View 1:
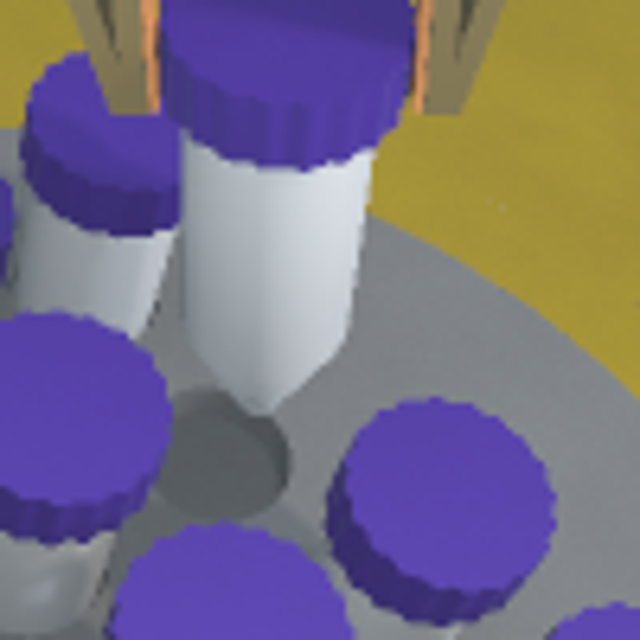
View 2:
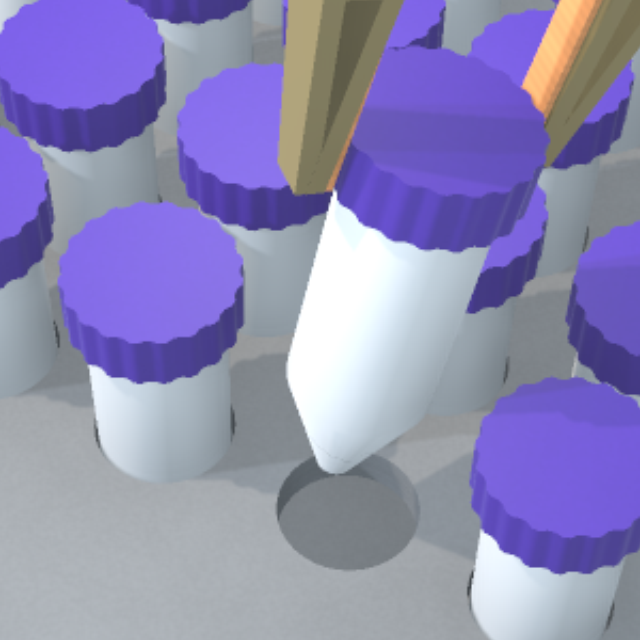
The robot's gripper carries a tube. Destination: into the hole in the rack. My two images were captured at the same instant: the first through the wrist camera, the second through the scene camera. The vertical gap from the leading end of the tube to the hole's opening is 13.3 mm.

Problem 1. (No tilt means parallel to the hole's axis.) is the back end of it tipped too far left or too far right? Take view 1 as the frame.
left

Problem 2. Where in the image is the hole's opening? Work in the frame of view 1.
(215, 453)

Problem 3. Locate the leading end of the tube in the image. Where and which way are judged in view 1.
(257, 399)

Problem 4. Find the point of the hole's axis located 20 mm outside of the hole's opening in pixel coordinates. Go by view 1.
(250, 365)

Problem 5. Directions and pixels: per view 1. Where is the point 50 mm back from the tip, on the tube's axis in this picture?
(281, 103)

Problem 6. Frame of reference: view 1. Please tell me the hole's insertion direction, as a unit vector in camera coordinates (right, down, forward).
[-0.24, 0.58, 0.77]

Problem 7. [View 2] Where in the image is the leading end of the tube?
(334, 459)

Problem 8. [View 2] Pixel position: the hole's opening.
(348, 508)

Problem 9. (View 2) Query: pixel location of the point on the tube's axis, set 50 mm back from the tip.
(420, 193)

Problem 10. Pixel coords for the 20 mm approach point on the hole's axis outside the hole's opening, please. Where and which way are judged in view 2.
(352, 426)

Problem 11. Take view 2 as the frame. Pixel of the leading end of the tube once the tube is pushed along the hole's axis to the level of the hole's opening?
(332, 513)

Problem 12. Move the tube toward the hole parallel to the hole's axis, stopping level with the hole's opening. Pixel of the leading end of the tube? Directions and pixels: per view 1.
(233, 456)

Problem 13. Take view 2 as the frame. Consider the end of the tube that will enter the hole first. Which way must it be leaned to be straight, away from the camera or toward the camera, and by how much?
Away from the camera, 4°
